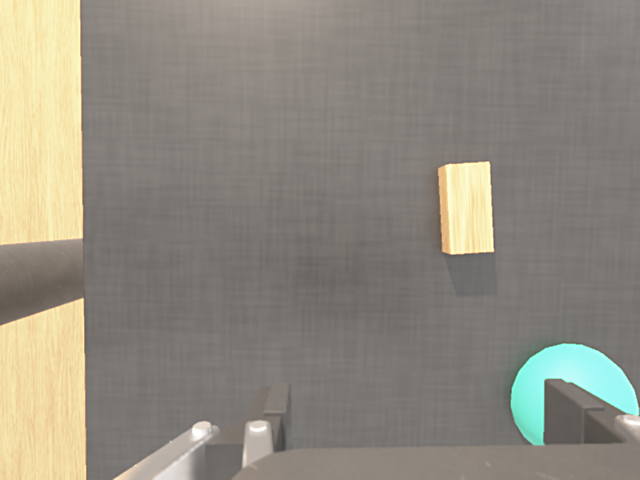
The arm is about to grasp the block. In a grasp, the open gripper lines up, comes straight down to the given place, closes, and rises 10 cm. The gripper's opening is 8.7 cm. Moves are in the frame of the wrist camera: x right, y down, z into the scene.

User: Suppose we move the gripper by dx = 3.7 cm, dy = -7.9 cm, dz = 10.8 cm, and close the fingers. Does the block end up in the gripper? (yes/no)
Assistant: yes

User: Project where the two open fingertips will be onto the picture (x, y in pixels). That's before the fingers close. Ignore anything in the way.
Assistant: [365, 209] and [510, 206]

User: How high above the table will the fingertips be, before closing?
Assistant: 0.5 cm

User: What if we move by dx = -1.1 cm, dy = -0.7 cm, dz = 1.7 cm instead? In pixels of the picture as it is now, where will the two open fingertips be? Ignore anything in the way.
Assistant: [266, 379] and [490, 375]

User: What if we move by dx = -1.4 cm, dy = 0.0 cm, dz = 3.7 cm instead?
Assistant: [264, 380] and [465, 376]

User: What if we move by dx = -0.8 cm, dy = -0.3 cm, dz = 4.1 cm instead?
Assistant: [279, 369] and [475, 365]

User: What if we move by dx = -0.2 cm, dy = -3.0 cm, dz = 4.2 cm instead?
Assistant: [293, 309] and [488, 306]

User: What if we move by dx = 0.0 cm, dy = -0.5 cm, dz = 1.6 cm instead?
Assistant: [294, 383] and [520, 379]

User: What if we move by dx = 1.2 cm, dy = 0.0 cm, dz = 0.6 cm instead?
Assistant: [325, 409] and [566, 405]

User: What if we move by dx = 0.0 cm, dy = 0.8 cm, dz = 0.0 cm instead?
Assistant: [291, 438] and [542, 434]
